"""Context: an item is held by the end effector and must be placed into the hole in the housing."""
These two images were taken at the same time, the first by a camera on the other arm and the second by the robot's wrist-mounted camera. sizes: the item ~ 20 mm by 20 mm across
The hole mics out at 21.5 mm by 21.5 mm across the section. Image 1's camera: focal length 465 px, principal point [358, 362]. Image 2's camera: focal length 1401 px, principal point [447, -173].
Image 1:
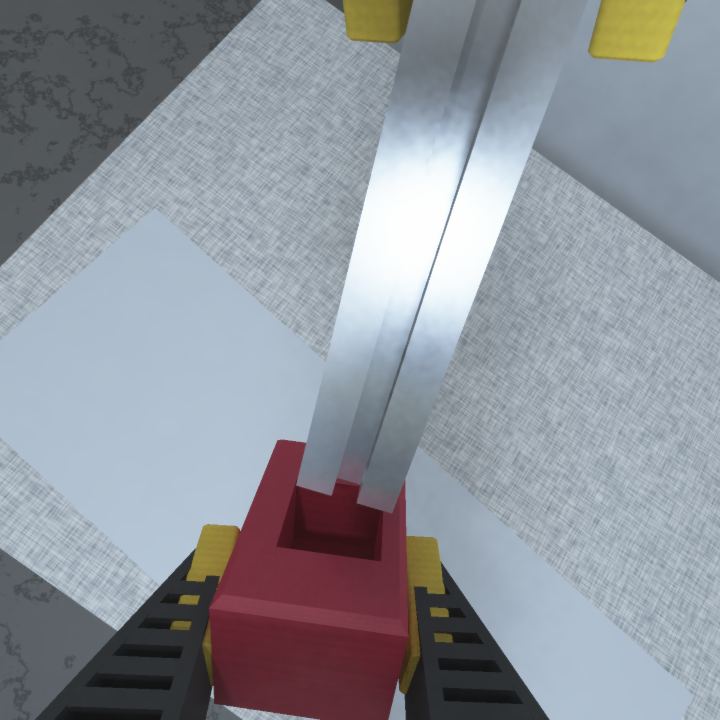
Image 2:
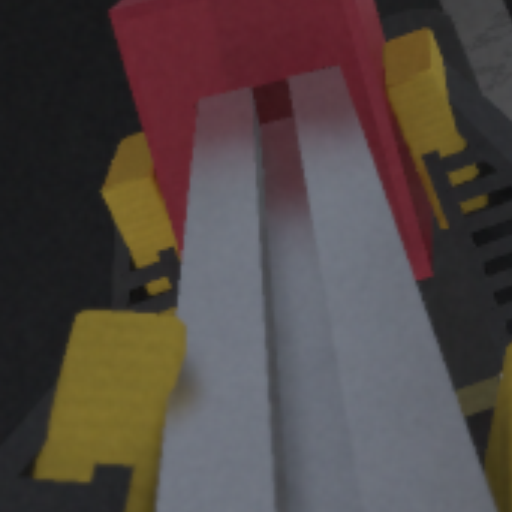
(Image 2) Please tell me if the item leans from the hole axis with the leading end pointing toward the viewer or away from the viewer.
away

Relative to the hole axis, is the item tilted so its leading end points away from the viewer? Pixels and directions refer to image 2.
yes

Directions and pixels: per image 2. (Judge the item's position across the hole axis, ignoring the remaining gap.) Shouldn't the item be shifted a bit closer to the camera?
No

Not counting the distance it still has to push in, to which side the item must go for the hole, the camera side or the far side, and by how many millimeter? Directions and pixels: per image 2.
To the far side, 4 mm.

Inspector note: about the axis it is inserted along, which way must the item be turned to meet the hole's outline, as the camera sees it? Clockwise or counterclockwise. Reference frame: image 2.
counterclockwise

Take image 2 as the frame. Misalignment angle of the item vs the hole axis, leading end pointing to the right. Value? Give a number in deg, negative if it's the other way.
-7

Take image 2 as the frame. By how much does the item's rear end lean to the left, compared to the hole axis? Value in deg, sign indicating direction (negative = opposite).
-7

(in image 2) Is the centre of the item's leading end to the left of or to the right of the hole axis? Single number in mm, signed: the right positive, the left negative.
0

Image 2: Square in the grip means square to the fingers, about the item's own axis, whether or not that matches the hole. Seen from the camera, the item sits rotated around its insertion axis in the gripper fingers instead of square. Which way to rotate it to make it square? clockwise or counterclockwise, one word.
clockwise

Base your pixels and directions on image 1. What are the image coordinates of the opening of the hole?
[335, 515]

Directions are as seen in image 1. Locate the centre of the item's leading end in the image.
[351, 467]

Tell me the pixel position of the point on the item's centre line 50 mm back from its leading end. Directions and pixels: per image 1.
[419, 246]

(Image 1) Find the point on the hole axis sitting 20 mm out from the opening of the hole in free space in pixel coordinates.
[343, 442]

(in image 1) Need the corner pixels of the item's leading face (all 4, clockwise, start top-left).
[317, 429], [398, 453], [392, 513], [296, 485]

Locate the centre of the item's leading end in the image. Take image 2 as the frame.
[284, 150]

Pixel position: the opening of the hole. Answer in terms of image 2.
[283, 153]

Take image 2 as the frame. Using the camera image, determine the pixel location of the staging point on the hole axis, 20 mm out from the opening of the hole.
[267, 197]

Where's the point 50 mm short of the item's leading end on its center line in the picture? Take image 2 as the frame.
[301, 280]

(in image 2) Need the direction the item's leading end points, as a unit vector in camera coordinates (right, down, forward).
[-0.15, -0.05, 0.99]

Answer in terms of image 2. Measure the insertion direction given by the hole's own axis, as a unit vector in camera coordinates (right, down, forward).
[-0.01, -0.07, 1.00]

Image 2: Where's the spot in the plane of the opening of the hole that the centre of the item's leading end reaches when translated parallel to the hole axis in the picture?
[292, 128]

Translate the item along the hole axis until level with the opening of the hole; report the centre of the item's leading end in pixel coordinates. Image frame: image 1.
[346, 506]
